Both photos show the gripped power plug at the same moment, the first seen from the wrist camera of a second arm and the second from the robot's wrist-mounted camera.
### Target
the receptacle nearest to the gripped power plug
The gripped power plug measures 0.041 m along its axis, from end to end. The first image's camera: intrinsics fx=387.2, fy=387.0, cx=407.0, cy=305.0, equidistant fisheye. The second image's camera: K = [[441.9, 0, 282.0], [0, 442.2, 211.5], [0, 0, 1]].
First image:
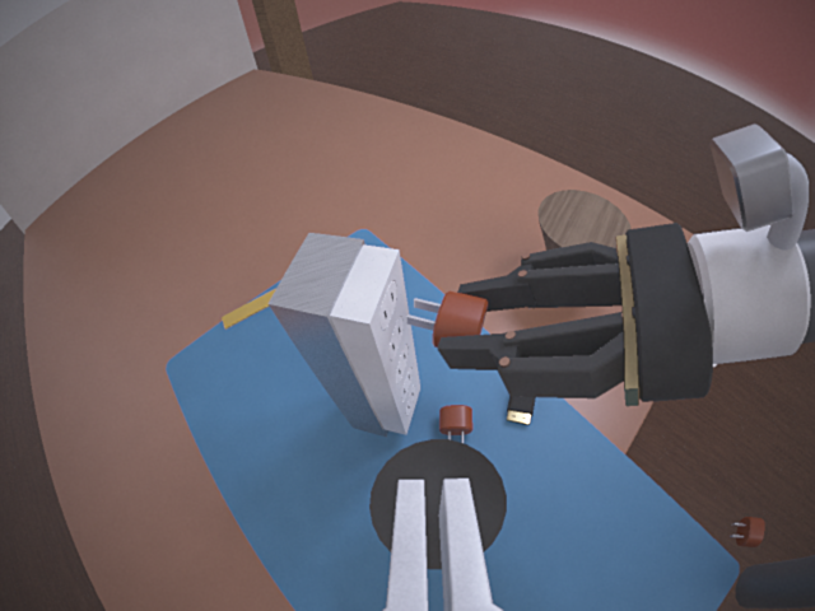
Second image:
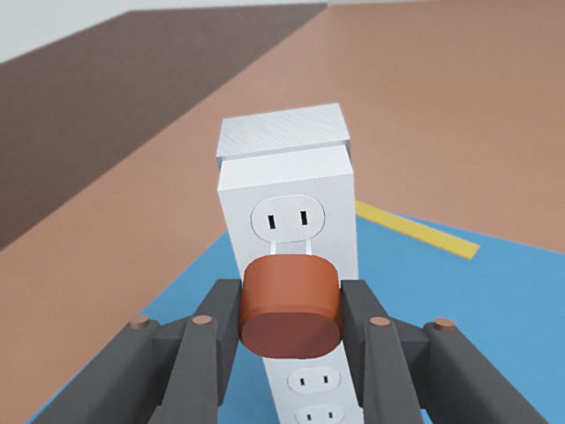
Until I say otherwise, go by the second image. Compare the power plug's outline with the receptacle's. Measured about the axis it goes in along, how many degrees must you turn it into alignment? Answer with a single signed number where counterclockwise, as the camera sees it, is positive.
+7 degrees
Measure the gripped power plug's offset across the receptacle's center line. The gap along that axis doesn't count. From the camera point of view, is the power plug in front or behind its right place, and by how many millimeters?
Behind, 2 mm
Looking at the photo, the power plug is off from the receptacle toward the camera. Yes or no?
No
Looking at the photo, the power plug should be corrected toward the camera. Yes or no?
Yes
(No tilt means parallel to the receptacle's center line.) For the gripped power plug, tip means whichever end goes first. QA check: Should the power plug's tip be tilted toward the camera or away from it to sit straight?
The tip should be tilted 2° away from the camera.
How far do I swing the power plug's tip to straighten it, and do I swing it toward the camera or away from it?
2°, away from the camera
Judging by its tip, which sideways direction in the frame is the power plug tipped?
Right
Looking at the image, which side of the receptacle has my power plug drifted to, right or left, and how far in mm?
Right, 1 mm
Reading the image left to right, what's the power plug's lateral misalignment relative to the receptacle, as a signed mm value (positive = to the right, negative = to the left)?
+1 mm
